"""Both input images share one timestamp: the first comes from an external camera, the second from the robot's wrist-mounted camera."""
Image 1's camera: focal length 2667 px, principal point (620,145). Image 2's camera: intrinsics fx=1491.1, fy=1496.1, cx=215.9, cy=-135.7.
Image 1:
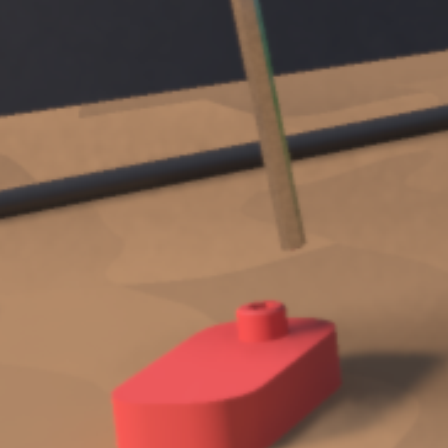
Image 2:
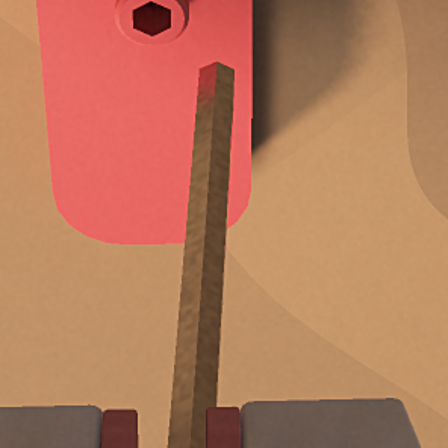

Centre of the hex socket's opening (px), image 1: (260,306)
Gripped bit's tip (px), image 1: (294,247)
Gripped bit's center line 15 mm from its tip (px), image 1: (270,130)
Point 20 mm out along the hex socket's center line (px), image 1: (243,148)
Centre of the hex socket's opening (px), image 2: (151,19)
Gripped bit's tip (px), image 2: (217,75)
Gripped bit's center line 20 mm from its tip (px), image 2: (203,277)
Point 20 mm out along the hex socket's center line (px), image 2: (146,187)
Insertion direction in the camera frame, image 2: [-0.02, -0.51, 0.86]
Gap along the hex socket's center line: 7.4 mm
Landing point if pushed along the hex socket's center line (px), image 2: (215,18)
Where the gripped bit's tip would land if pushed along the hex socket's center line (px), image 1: (300,305)

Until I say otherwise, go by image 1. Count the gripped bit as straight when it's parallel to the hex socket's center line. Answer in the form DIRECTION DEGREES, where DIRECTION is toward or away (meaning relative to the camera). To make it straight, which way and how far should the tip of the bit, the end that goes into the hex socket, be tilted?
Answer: toward 2

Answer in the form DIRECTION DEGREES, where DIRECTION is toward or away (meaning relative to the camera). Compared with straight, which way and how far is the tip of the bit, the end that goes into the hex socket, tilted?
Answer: away 2

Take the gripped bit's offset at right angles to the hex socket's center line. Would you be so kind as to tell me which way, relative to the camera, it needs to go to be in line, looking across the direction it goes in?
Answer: Away from the camera

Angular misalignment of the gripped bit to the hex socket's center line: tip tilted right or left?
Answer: Right

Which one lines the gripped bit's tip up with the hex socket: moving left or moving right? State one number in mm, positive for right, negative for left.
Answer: -4.8

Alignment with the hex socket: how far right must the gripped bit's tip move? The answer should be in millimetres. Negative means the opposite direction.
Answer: -4.8
